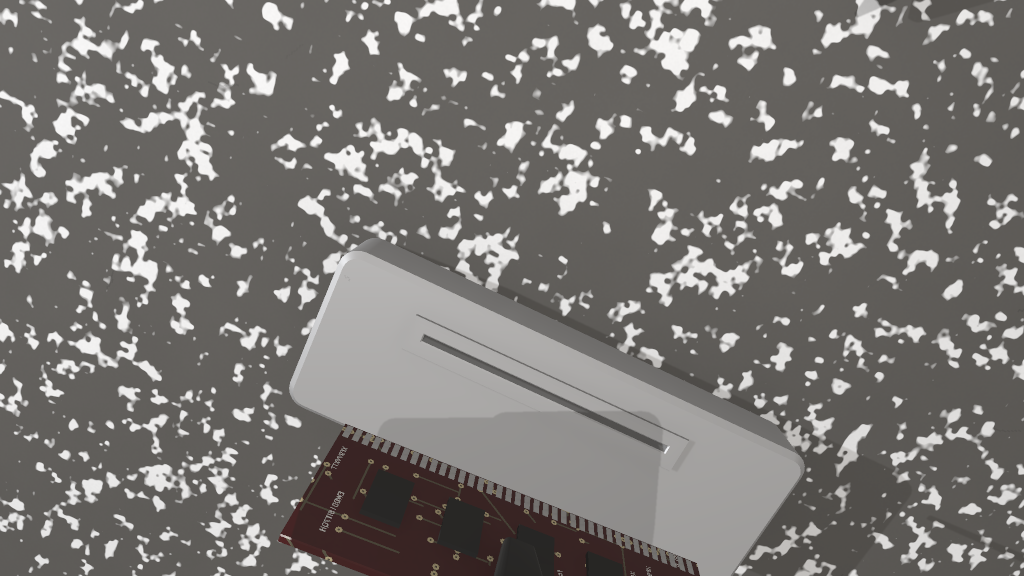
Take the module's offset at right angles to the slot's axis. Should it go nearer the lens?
No
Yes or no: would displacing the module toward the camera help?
No
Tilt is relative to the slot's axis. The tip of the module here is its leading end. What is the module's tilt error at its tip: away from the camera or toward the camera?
The tip is off by 5.1° toward the camera.
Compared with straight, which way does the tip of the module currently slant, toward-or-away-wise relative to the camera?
Toward the camera
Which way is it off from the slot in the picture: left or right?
Left
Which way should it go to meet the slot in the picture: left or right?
Right
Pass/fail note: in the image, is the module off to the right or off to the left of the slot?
Off to the left
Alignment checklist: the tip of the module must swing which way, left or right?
left
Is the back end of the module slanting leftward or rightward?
It slants leftward.
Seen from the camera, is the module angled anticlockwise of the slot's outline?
Yes
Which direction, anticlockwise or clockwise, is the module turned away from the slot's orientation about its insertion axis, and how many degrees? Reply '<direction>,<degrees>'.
anticlockwise,2.3
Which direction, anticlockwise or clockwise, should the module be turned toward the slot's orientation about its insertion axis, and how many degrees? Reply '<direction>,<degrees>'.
clockwise,2.3
